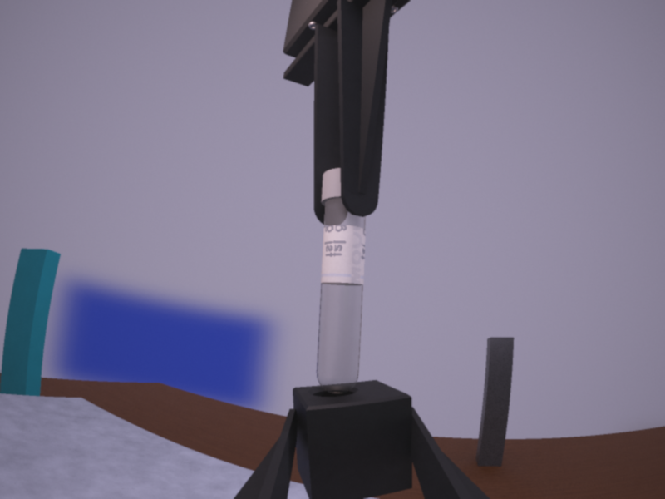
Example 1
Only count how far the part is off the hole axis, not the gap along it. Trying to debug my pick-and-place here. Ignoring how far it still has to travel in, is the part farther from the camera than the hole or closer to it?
Closer
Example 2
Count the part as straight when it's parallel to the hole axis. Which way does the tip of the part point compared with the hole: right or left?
Left
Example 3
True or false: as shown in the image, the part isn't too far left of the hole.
True
